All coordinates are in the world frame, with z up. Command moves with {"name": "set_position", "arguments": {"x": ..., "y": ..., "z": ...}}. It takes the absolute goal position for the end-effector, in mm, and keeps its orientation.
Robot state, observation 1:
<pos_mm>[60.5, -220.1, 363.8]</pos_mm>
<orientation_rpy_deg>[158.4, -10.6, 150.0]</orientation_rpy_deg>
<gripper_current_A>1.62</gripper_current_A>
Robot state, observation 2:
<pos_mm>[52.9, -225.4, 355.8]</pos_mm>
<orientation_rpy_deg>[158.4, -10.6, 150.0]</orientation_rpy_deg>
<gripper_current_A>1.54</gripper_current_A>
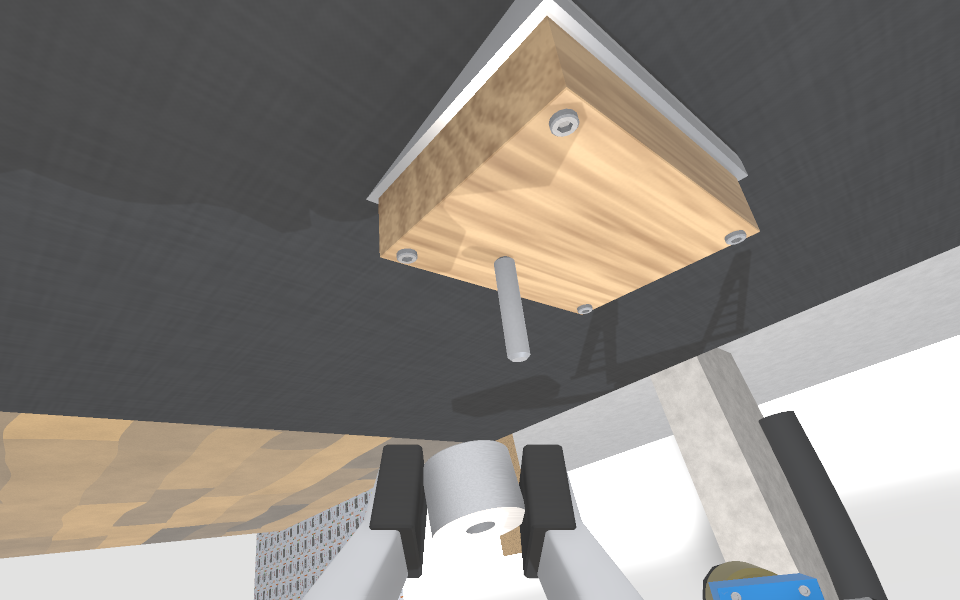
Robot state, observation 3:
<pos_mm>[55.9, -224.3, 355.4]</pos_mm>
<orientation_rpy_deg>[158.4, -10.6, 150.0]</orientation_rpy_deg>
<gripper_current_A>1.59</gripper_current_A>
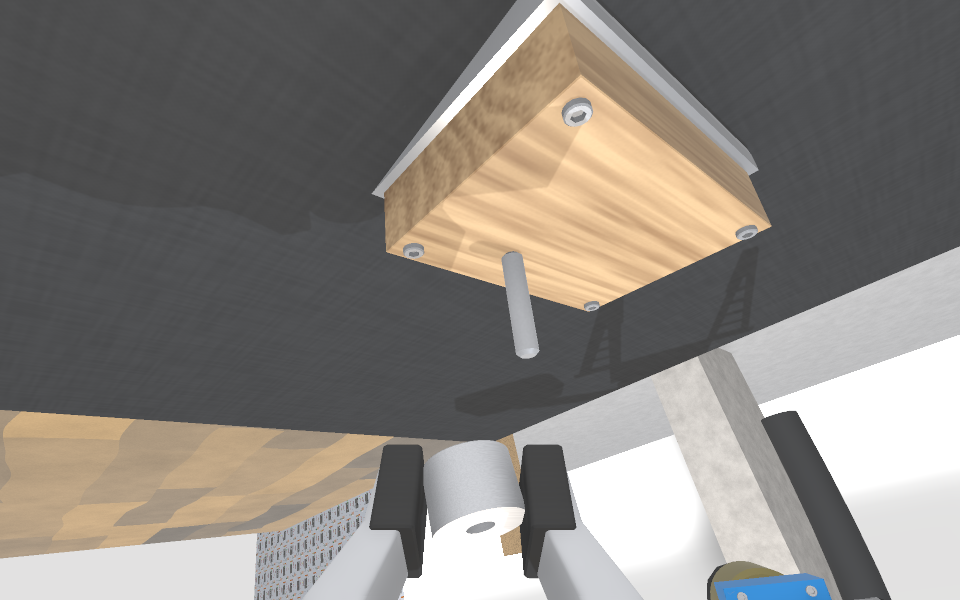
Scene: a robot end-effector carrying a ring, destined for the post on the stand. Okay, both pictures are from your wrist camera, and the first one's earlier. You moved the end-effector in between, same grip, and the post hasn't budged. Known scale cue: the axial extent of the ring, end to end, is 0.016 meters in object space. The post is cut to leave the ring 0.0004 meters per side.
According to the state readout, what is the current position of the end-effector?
[55.9, -224.3, 355.4]

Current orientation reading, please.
[158.4, -10.6, 150.0]

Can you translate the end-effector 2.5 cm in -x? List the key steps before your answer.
Now at [55.9, -224.3, 355.4]
Move by [-25.0, 0.0, 0.0]
x: 55.9 - 25.0 = 30.9
y: -224.3 + 0.0 = -224.3
z: 355.4 + 0.0 = 355.4
So: {"name": "set_position", "arguments": {"x": 30.9, "y": -224.3, "z": 355.4}}
